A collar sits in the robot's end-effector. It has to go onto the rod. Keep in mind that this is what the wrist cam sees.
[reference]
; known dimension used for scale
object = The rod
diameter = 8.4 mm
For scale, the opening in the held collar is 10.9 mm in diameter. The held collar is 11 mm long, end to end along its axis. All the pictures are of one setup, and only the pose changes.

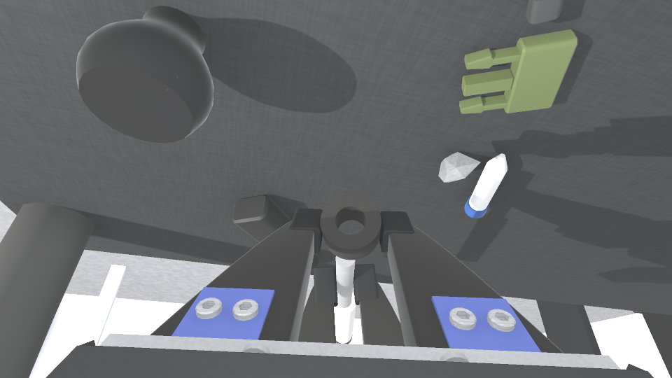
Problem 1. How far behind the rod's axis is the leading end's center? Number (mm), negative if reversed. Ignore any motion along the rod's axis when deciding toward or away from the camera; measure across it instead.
0.7
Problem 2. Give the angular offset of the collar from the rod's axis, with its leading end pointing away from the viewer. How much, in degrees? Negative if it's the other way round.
5

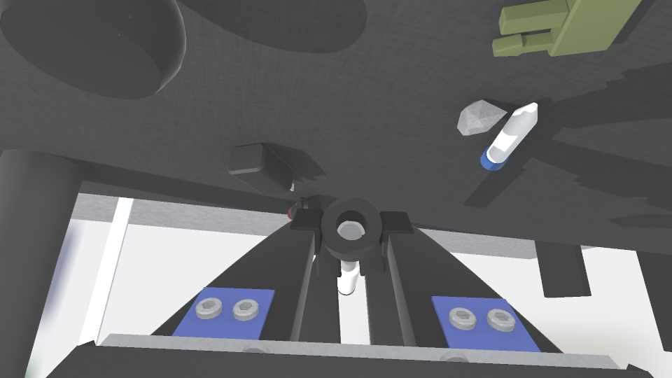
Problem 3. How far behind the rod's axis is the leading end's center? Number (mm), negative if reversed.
0.0
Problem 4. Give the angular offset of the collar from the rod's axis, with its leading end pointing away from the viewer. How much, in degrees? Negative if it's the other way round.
0

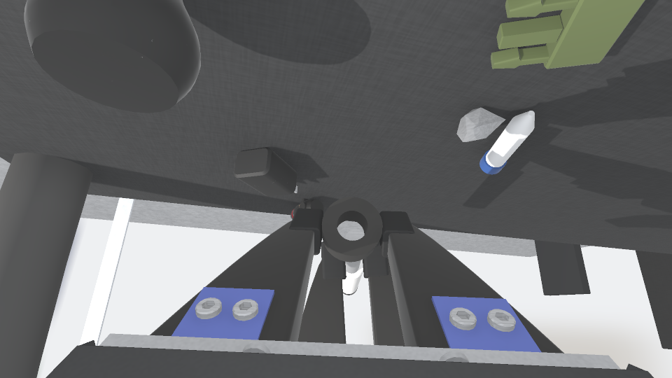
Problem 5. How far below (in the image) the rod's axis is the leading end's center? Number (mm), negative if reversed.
-0.1
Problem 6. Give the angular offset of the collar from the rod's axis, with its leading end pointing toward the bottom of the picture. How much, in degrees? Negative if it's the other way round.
0
